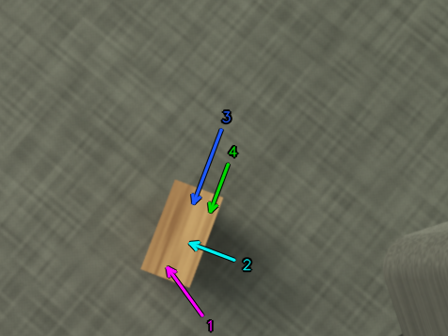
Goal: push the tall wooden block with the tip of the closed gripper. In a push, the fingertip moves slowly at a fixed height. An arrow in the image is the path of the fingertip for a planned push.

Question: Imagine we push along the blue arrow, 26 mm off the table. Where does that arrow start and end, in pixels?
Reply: From (221, 129) to (193, 203)

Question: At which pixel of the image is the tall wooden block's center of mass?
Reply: (180, 237)

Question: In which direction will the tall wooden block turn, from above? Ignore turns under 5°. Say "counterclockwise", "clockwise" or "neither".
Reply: neither
